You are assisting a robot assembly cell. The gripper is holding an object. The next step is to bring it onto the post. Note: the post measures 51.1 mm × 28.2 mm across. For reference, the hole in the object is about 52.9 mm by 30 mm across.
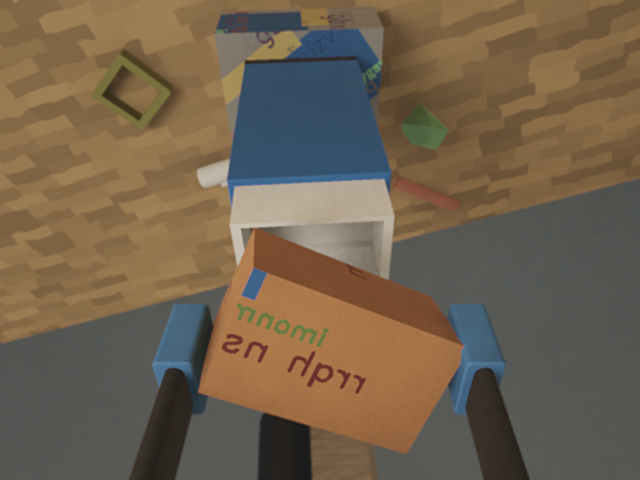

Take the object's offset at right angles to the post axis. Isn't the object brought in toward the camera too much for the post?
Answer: No
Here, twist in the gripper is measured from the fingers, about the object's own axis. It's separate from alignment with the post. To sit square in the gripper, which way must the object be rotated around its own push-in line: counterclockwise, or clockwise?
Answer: It must be rotated counterclockwise, by 25 degrees.
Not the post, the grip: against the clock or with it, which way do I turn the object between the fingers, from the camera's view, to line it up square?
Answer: against
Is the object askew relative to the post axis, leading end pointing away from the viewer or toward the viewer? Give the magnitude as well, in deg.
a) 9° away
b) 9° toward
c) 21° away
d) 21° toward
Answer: c
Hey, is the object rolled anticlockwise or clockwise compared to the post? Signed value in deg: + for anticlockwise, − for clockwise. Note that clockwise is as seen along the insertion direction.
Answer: -28
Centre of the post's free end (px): (314, 253)
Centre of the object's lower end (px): (322, 312)
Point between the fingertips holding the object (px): (329, 329)
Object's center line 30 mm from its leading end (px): (337, 368)
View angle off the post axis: 42°
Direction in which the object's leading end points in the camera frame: [-0.13, -0.34, 0.93]
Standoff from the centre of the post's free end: 23.1 mm
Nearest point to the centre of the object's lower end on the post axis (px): (317, 306)
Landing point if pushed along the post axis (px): (318, 260)
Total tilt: 22°
